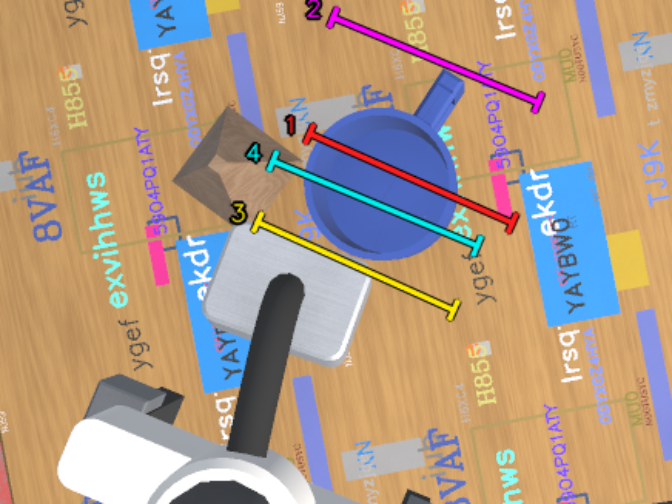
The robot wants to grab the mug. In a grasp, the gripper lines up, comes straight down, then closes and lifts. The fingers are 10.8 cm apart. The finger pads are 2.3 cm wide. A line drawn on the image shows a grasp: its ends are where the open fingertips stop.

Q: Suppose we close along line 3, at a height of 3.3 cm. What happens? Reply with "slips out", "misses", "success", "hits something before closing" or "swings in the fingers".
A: slips out
